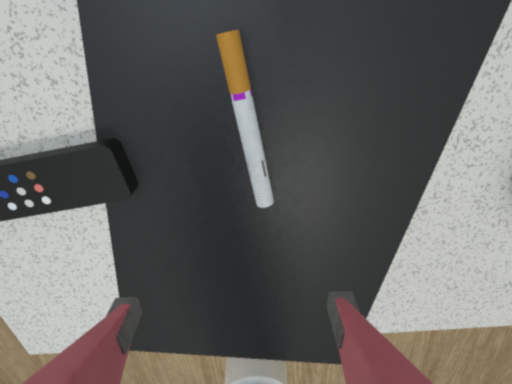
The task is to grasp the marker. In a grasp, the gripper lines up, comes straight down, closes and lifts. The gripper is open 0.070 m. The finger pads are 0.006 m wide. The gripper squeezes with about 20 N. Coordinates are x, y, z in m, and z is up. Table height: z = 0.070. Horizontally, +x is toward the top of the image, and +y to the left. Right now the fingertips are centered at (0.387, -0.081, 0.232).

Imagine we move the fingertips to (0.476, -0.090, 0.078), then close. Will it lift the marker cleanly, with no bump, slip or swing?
Yes.

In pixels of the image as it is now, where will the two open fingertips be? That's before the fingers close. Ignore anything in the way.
(204, 34) and (305, 31)

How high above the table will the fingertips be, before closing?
0.008 m

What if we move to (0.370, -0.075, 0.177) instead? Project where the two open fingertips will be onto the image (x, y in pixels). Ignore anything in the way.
(167, 247) and (290, 243)

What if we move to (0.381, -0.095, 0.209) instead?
(190, 272) and (344, 268)

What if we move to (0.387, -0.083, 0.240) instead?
(137, 325) and (337, 319)

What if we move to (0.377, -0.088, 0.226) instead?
(167, 310) and (338, 305)

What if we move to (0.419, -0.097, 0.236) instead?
(167, 245) and (393, 238)

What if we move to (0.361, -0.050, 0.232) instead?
(78, 349) and (245, 345)

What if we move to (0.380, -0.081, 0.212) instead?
(158, 279) and (315, 275)

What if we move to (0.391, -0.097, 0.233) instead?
(180, 299) and (371, 294)
